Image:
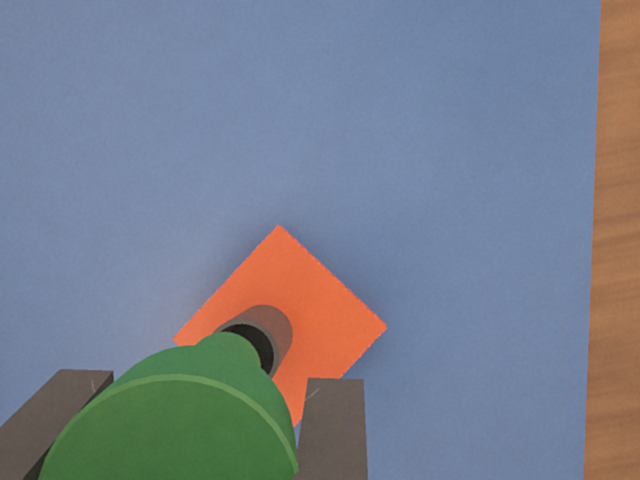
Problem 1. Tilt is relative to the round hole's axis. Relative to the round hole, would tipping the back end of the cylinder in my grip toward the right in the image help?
No
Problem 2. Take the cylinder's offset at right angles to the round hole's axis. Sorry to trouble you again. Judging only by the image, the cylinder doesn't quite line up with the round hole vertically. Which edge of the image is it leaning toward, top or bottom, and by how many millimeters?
Top, 1.4 mm
